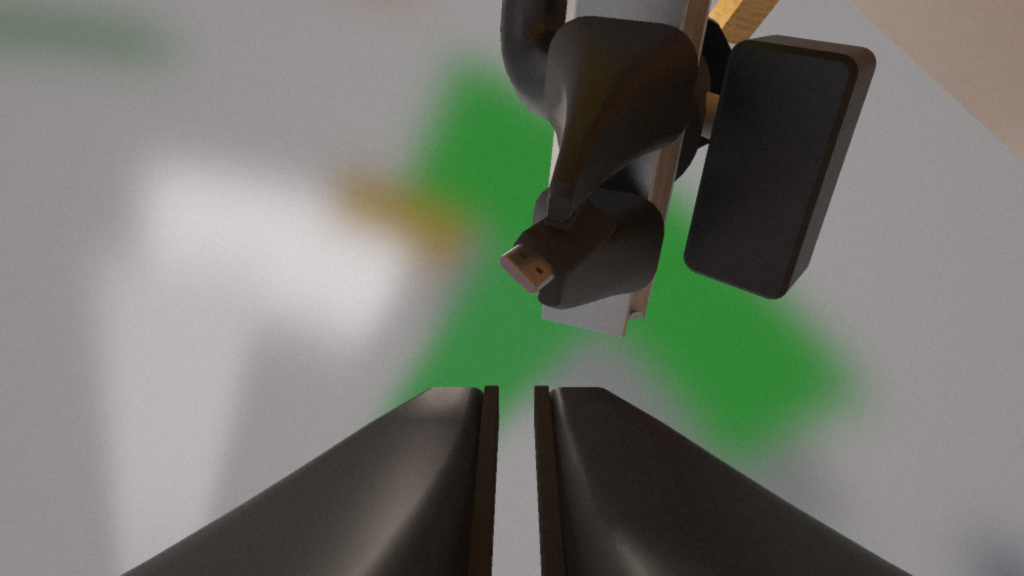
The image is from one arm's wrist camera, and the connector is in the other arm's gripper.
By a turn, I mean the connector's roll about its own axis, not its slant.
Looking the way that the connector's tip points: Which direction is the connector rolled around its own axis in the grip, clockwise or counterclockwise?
Counterclockwise
